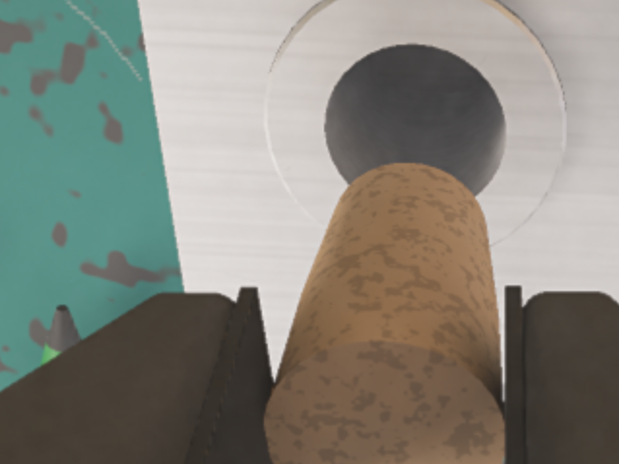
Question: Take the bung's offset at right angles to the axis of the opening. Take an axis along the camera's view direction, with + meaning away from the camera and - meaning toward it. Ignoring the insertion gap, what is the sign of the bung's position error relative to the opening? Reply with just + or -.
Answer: +
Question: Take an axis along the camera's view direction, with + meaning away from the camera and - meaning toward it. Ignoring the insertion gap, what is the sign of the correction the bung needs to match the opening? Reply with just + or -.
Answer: -
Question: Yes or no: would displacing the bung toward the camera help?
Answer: Yes
